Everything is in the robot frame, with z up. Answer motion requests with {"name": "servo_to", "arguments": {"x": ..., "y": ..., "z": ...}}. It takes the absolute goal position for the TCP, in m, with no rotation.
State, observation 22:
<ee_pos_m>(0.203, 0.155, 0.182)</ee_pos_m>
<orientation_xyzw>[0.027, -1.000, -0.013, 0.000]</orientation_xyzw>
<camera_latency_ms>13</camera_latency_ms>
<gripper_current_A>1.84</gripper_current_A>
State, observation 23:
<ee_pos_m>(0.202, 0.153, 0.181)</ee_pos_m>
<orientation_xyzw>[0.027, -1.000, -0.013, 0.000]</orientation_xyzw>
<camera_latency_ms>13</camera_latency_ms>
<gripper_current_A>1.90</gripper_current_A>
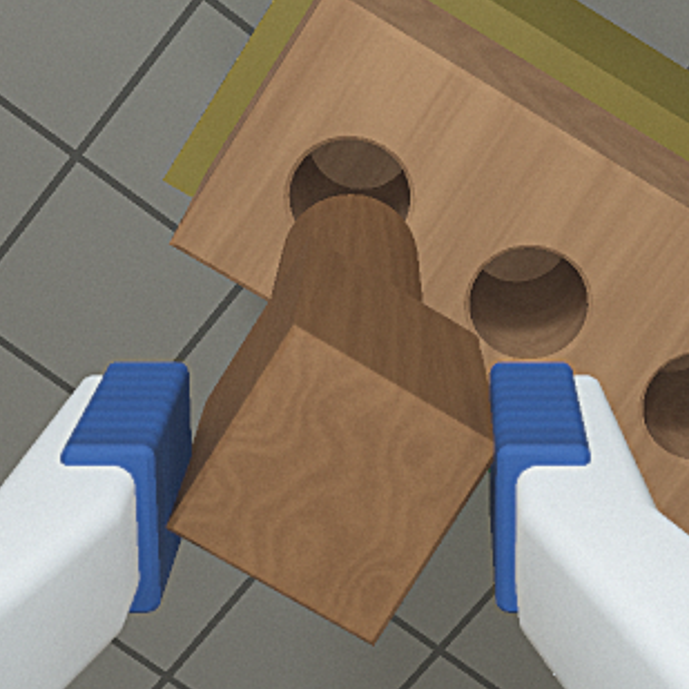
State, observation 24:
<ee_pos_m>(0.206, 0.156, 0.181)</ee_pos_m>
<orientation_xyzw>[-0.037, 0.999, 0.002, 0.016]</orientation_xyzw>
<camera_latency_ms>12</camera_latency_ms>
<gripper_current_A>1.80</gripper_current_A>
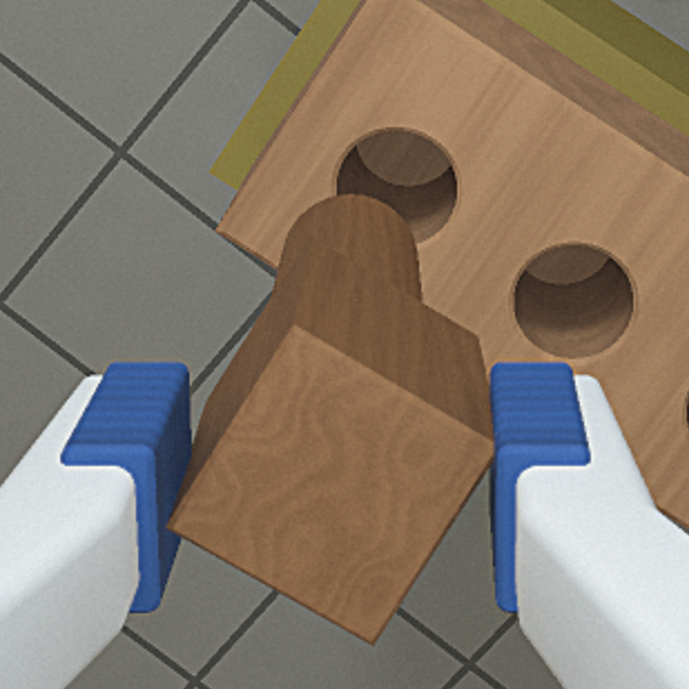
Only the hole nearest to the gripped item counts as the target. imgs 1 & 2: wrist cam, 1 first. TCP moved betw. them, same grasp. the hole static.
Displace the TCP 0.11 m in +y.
{"name": "servo_to", "arguments": {"x": 0.206, "y": 0.266, "z": 0.181}}
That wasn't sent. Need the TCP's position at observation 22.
(0.203, 0.155, 0.182)
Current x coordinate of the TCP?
0.206
